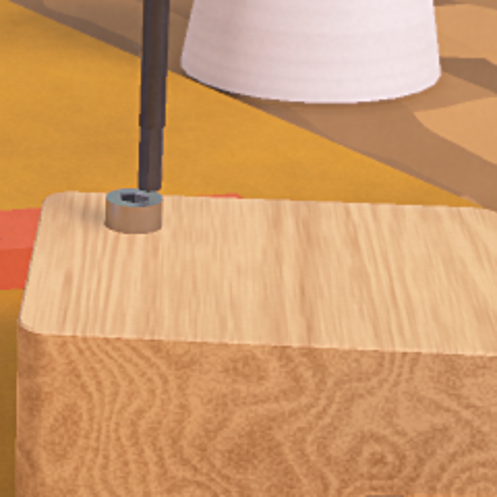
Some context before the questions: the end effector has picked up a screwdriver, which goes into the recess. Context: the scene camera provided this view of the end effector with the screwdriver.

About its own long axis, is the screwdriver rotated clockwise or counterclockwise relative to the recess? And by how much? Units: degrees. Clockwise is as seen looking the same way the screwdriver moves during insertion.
Hard to tell from this view: somewhere between 25° clockwise and 12° counterclockwise. A closer look or another angle would help.
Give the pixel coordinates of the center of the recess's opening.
(134, 197)
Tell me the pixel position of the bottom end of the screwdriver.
(149, 188)
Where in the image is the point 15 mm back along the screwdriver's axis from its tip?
(153, 93)
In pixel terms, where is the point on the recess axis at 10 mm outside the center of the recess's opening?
(136, 134)
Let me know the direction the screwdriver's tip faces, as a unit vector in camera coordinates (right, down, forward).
[0.01, 0.94, 0.34]
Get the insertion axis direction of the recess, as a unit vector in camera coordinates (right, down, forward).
[0.01, 0.94, 0.34]
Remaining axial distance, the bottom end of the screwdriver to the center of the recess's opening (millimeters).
1.5 mm
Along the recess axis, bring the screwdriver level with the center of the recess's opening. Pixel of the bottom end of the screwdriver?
(149, 197)
